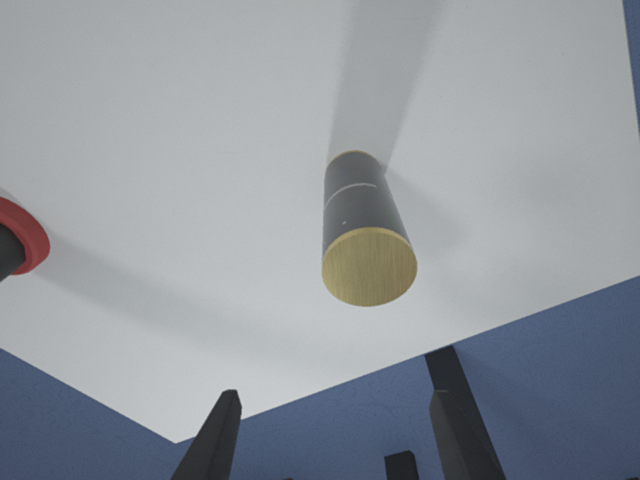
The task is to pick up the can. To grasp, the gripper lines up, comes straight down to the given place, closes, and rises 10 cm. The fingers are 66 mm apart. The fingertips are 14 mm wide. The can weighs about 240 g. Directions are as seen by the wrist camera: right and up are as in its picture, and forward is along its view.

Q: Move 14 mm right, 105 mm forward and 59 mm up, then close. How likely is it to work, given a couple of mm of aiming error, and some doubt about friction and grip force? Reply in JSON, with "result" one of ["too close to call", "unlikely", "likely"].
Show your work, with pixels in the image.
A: Open fingertips: (299, 233) and (396, 232)
Their height above the table: 89 mm
Way in: a finger hits the can at (412, 266).
Answer: {"result": "unlikely"}
